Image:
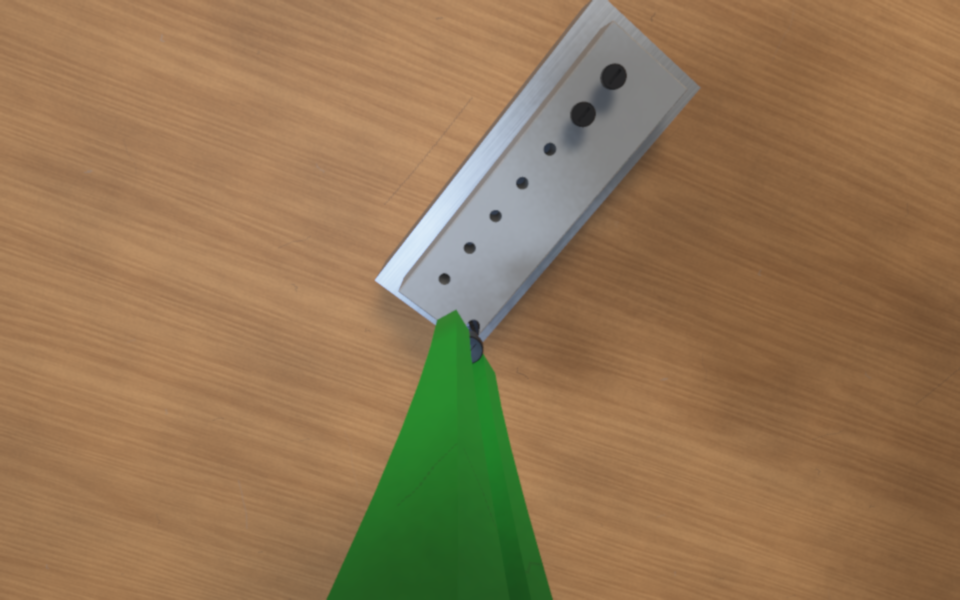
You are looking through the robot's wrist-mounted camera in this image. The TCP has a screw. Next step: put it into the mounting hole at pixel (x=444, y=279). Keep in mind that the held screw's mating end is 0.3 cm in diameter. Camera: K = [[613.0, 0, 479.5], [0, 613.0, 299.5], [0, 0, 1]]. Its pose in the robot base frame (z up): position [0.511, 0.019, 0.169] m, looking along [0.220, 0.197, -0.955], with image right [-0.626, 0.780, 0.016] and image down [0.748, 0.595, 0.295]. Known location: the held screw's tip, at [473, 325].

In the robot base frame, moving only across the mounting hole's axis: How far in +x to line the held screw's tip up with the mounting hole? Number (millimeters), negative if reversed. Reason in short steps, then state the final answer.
Move right ≈ -7.7 mm, along [-0.57, 0.82, 0.00]
Move away from the camera ≈ -3.4 mm, along [0.82, 0.57, 0.00]
x: -7.7 × -0.57 + -3.4 × 0.82 = 1.6 mm
Answer: +1.6
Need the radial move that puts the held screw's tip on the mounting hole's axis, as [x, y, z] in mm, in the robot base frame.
[1.6, -8.2, 0.0]
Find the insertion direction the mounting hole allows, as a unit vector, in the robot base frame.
[0.00, 0.00, -1.00]
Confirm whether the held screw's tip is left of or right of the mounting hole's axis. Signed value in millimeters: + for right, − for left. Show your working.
Leading end at [473, 325], mounting hole at [444, 279]
Gap along the axis ≈ 25.4 mm
Pushed straight in, it lands at [472, 293]
Its miss has a component of 29.3 px right
Scale that way ≈ 3.82 px/mm
Offset = 29.3 / 3.82 = 7.7 mm
Answer: +7.7
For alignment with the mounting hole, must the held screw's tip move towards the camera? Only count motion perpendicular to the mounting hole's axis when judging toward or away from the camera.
yes
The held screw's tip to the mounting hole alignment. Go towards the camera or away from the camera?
towards
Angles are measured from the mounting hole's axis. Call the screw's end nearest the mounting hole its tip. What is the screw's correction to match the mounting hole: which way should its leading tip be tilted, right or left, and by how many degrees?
Left, 4 degrees
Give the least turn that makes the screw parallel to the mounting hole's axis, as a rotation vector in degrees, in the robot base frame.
[-6, 2, 0]
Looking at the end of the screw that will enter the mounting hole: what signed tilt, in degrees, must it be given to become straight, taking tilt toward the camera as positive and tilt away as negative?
5°
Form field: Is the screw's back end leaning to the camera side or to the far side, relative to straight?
The back end leans 5° to the camera side.
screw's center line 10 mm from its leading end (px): [471, 337]
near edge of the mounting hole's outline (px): [444, 273]
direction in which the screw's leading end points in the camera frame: [0.04, -0.20, 0.98]
